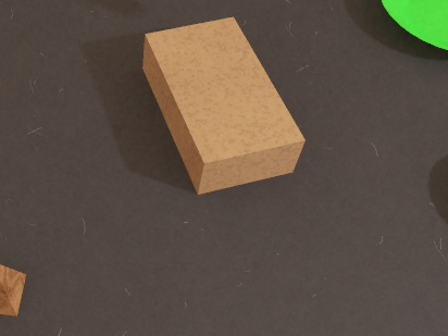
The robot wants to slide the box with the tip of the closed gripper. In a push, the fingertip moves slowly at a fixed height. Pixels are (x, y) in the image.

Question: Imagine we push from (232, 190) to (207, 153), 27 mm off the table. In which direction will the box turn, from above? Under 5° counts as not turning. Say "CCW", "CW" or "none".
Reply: CW
